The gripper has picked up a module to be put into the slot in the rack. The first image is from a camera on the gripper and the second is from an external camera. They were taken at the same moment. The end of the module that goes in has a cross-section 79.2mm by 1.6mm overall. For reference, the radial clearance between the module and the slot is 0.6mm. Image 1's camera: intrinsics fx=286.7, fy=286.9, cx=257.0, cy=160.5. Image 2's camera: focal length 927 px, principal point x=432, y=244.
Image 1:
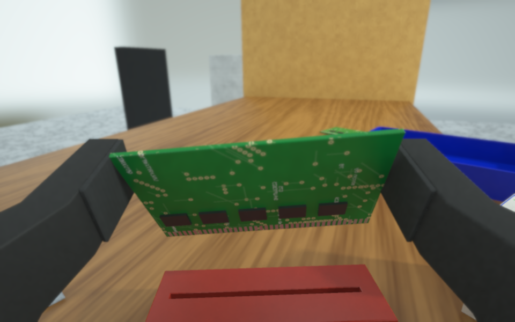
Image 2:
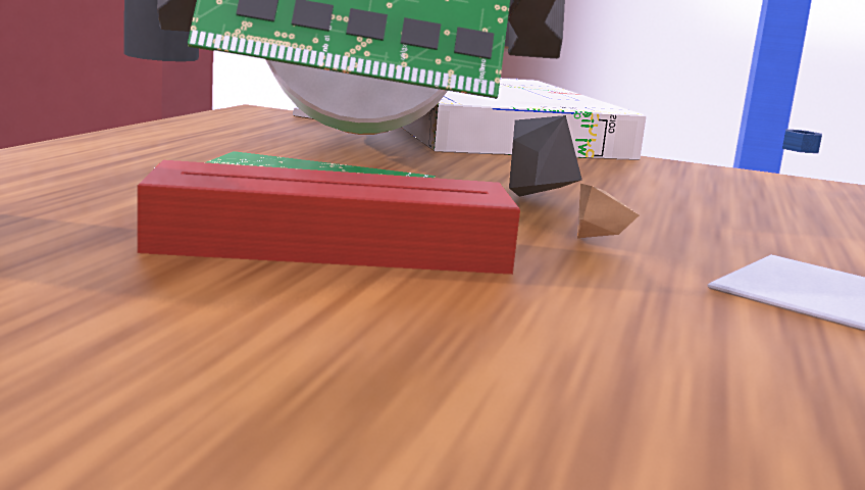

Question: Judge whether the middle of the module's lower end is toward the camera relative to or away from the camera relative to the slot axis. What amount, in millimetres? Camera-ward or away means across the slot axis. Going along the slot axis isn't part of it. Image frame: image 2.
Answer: Toward, 3 mm
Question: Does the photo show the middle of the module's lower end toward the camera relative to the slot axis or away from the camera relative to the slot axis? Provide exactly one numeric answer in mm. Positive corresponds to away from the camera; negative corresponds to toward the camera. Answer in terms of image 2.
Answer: -3
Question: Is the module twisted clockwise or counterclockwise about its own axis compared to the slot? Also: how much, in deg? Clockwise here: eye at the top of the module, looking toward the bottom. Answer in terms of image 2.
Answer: Clockwise, 2°
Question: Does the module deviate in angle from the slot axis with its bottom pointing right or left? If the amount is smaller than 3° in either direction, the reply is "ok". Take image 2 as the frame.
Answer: Left
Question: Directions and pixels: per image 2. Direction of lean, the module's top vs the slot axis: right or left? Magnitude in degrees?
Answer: Right, 6°
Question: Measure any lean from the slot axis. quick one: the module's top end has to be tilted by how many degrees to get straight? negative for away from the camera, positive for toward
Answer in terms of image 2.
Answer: +30°
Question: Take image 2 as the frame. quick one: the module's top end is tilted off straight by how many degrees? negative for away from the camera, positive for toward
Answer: -30°
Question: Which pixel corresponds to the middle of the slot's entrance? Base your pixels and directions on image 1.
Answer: x=266, y=292
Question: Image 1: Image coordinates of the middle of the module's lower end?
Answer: x=265, y=228
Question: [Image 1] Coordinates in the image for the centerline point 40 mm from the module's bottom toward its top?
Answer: x=255, y=163
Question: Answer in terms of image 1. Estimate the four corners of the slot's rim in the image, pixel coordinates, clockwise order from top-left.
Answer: x=172, y=293, x=358, y=286, x=360, y=291, x=170, y=298
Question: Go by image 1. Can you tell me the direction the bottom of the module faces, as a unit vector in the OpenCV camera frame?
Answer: [0.09, 0.65, 0.76]
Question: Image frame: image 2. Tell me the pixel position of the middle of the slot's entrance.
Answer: x=337, y=182
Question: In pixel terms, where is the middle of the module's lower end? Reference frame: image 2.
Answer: x=344, y=72
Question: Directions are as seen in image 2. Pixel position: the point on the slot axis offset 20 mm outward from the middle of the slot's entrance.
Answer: x=342, y=107
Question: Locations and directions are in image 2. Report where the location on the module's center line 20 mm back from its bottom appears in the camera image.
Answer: x=356, y=2
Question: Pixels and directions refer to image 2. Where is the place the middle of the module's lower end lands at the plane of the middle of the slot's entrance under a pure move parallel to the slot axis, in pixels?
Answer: x=337, y=185
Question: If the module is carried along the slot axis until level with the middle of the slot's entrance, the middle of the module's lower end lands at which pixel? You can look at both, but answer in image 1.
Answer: x=265, y=287
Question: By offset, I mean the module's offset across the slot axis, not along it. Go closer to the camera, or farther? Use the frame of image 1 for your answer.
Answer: Closer.
